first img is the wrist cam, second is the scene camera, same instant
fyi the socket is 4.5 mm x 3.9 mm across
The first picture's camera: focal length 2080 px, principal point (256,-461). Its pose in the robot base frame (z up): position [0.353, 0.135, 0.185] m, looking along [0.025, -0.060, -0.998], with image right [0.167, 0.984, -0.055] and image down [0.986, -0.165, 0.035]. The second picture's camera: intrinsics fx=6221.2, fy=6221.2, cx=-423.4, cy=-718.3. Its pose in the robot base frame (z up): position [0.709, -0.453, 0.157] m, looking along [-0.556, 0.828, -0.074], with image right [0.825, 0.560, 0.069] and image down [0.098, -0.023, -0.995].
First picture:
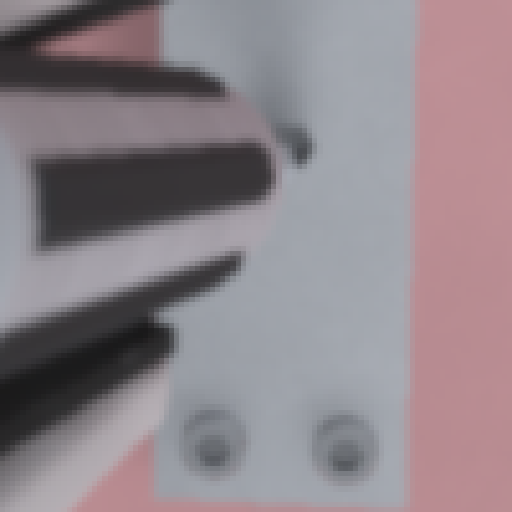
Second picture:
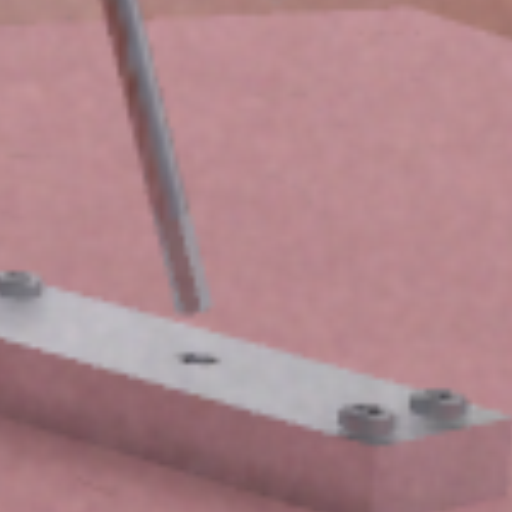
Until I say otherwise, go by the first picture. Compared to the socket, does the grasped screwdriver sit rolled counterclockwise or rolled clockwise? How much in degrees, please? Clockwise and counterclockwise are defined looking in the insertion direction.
Hard to tell from this view: somewhere between 4 degrees clockwise and 24 degrees counterclockwise. A closer look or another angle would help.

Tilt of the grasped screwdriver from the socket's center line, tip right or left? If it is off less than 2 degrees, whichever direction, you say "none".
right

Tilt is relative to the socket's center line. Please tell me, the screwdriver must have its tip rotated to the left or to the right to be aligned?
To the left.

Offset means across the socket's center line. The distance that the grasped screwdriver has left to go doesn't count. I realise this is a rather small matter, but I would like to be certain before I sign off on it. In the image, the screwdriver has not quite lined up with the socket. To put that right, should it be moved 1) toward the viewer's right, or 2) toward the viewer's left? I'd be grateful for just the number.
1

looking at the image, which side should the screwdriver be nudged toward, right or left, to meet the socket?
right

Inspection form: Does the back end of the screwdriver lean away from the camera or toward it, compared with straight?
The back end leans 16° toward the camera.
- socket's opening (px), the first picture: (290,146)
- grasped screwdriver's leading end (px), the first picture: (276,165)
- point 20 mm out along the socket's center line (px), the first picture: (280,227)
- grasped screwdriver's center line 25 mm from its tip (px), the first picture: (221,172)
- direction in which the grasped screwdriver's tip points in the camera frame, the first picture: [0.18, 0.26, 0.95]
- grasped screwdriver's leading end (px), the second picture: (195,311)
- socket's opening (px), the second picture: (197,359)
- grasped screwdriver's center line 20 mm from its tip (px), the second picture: (149,123)
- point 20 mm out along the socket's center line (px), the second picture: (212,170)
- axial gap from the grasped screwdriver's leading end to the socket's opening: 0.005 m
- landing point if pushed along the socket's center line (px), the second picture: (191,360)
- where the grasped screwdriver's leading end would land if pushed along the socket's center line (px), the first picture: (278,145)

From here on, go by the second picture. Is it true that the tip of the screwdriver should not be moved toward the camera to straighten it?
Yes

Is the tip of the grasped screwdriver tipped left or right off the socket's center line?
right

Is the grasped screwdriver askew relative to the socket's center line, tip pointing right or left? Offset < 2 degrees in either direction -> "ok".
right
